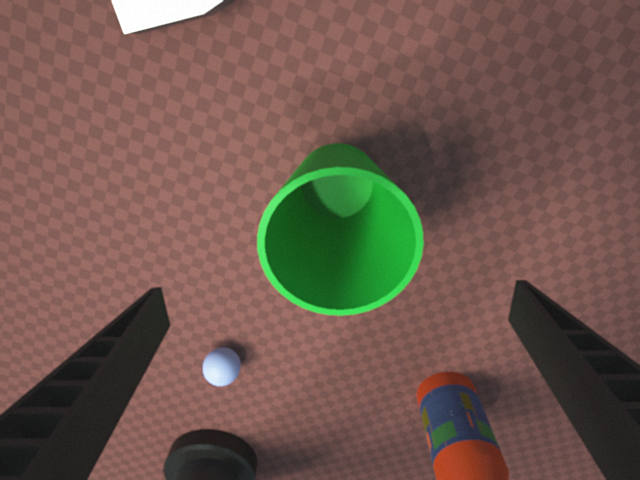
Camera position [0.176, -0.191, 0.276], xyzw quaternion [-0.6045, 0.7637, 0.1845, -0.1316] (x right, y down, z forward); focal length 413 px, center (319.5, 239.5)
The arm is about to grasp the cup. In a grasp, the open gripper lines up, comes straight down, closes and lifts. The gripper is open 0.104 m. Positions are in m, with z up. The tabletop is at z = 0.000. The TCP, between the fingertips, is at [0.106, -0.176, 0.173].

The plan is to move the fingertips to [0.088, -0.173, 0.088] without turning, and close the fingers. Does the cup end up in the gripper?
Yes

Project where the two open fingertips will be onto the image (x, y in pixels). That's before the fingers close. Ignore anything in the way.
[233, 237] and [439, 233]
